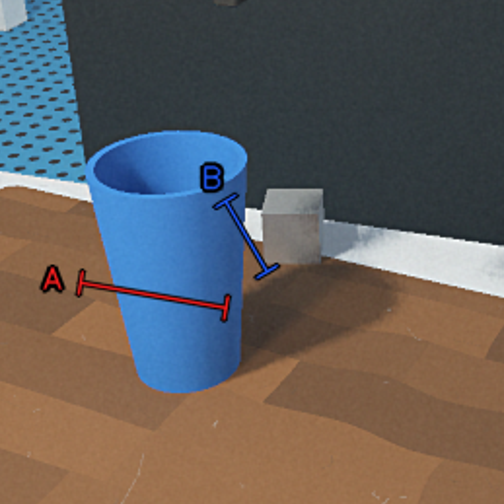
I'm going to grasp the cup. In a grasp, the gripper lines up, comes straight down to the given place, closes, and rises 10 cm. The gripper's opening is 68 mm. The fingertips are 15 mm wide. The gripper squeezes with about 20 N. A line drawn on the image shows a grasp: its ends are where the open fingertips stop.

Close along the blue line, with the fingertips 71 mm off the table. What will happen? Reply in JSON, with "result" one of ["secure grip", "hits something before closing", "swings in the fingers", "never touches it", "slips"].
{"result": "hits something before closing"}
